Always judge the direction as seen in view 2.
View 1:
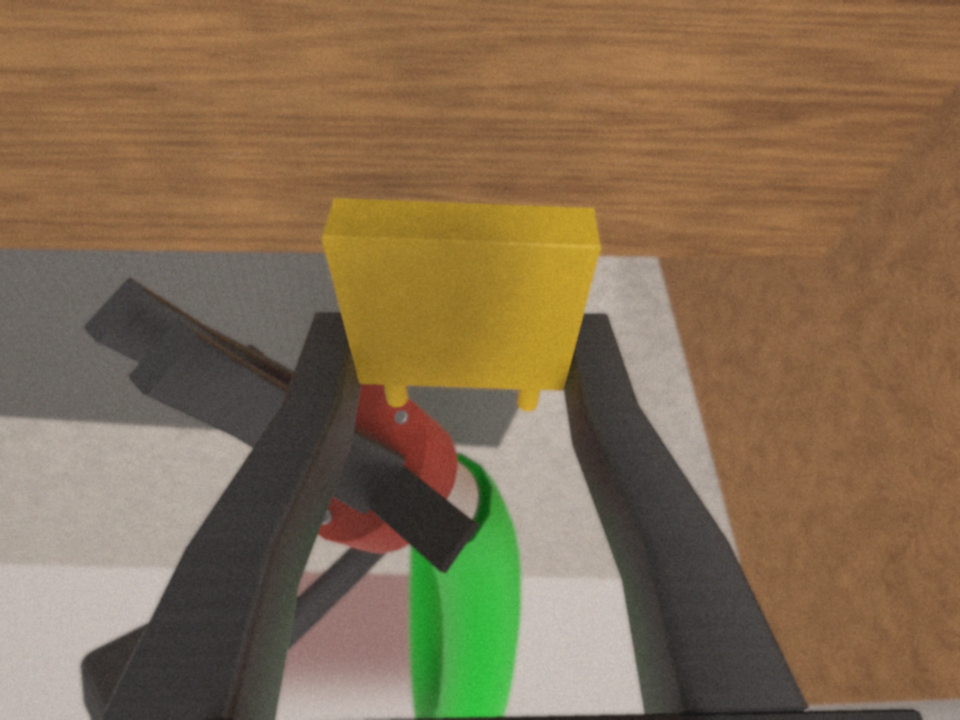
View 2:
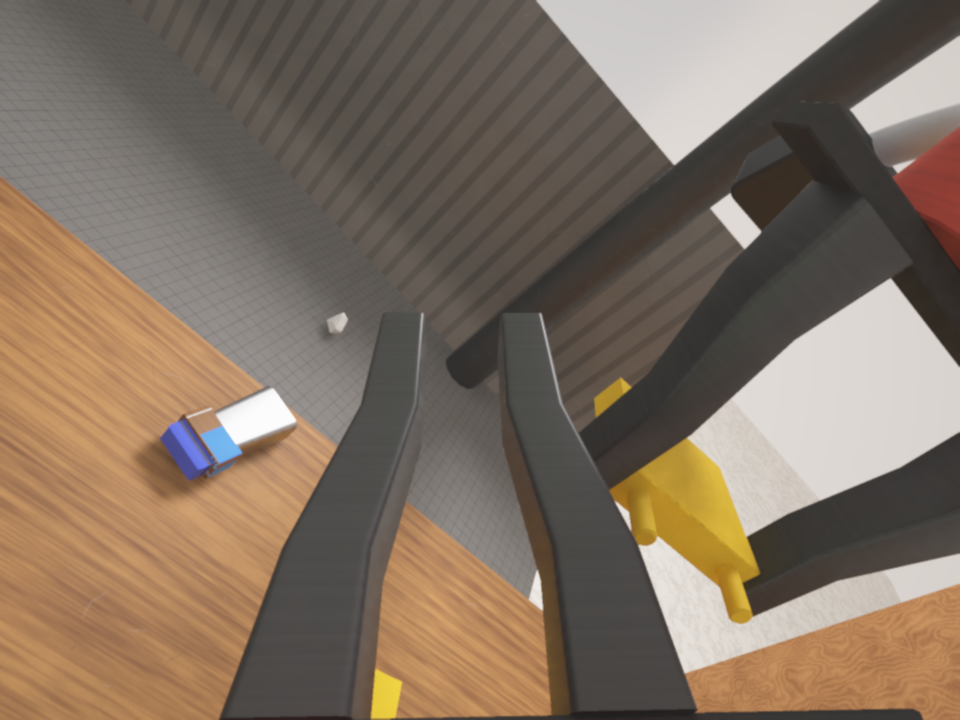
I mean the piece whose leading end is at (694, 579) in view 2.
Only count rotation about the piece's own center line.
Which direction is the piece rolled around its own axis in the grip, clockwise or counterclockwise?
Counterclockwise
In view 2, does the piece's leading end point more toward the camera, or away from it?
Toward
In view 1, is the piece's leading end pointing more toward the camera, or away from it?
Away
